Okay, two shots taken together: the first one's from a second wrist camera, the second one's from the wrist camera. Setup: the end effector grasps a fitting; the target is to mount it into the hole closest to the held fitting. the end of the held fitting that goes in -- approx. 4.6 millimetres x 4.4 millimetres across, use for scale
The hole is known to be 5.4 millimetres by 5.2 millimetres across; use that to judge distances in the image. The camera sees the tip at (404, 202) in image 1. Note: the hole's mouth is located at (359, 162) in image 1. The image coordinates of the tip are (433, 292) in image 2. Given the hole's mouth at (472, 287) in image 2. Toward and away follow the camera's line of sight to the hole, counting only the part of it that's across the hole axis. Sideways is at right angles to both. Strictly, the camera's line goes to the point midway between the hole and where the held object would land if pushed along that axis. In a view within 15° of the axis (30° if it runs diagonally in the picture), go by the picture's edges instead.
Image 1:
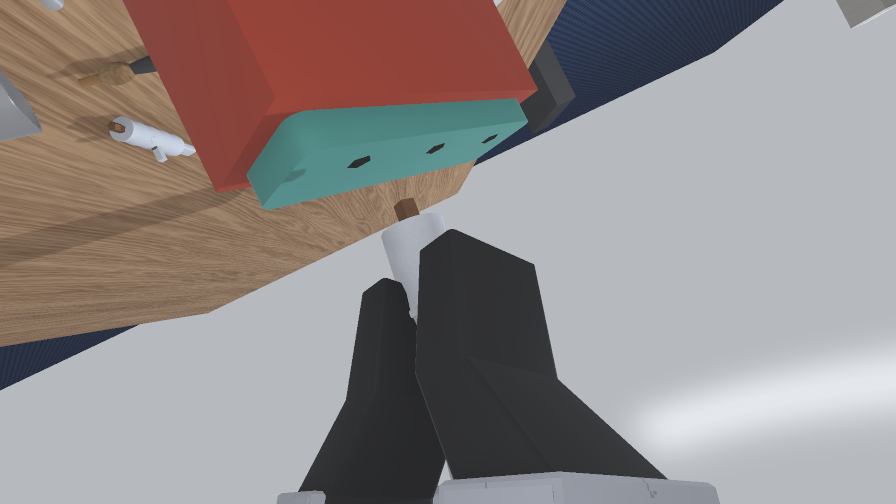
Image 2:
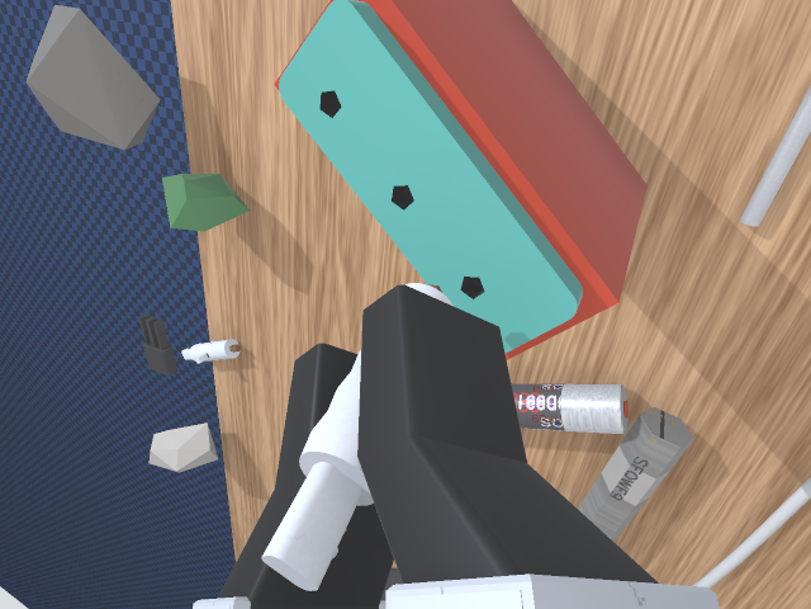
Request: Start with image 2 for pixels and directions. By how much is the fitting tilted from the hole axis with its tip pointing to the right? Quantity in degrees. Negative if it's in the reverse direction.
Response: -11
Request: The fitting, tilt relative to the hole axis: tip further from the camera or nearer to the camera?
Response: Nearer
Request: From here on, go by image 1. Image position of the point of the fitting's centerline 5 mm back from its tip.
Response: (412, 224)
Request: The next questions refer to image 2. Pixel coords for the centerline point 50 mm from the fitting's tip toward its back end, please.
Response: (313, 528)
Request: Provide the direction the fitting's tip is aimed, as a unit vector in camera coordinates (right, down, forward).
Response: [0.36, -0.62, 0.70]
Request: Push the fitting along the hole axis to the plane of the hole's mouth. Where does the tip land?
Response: (453, 272)
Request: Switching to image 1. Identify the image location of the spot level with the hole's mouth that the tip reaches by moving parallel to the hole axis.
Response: (381, 155)
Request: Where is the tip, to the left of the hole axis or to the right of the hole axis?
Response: Right
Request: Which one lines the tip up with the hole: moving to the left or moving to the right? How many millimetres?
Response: Left, 4.5 mm
